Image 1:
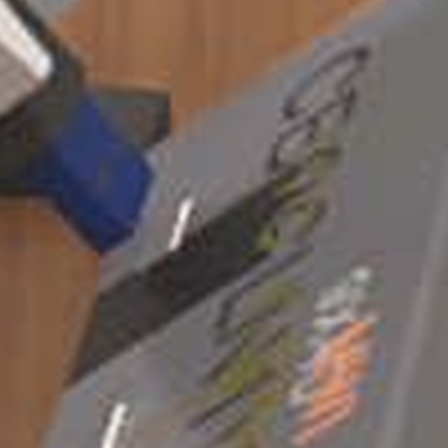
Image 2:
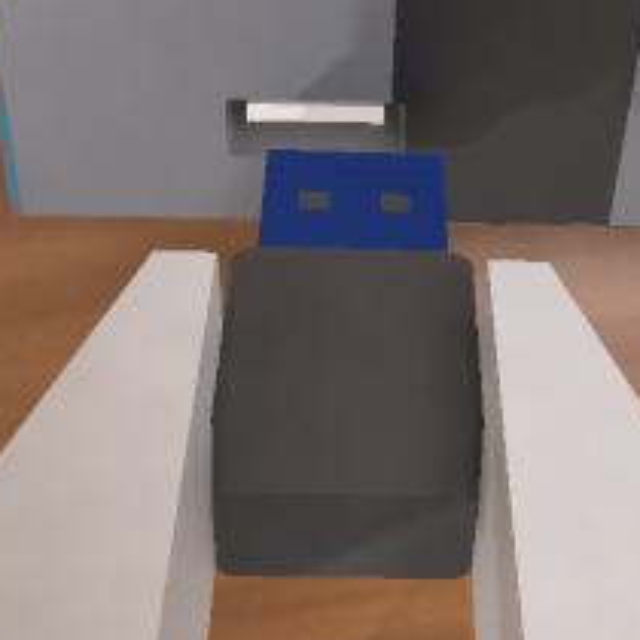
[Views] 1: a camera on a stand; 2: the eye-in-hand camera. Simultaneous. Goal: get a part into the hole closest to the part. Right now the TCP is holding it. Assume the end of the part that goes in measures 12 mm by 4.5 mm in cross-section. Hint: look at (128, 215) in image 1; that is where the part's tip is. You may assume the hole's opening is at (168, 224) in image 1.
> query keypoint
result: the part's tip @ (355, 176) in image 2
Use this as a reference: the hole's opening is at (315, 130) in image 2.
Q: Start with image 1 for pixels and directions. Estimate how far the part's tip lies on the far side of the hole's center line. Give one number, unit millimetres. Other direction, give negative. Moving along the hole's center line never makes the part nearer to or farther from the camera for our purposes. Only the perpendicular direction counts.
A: -2.0
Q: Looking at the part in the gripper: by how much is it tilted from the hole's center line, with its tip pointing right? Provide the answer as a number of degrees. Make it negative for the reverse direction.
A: -0.6
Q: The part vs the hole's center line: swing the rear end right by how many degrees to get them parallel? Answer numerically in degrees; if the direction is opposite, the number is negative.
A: -0.6
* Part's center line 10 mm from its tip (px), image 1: (61, 141)
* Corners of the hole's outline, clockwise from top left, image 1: (160, 203), (198, 178), (176, 246), (137, 272)
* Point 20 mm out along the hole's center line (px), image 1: (32, 78)
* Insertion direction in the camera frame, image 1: [0.64, 0.72, 0.27]
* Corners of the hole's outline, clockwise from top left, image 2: (224, 98), (405, 103), (402, 160), (227, 157)
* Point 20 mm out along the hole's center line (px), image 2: (309, 323)
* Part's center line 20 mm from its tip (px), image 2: (349, 382)
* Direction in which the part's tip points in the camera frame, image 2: [-0.04, -0.66, 0.75]
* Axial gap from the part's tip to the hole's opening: 4.0 mm
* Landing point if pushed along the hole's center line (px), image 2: (355, 142)
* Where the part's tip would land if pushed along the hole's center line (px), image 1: (155, 245)
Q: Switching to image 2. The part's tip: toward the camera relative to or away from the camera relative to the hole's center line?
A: Away
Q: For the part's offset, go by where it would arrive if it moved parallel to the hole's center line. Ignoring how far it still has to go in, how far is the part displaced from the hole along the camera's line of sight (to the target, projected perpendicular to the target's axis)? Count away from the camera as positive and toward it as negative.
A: +0.9 mm
